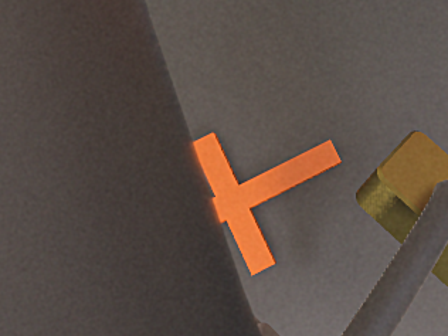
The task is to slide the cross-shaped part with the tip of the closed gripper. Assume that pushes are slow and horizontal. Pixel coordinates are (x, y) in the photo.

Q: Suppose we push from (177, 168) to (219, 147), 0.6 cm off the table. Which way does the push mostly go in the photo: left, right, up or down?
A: right

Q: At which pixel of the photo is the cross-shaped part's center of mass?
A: (233, 202)

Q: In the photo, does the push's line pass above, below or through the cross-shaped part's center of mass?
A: Above it

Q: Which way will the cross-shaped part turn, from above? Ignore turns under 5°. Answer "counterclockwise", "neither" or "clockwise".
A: clockwise
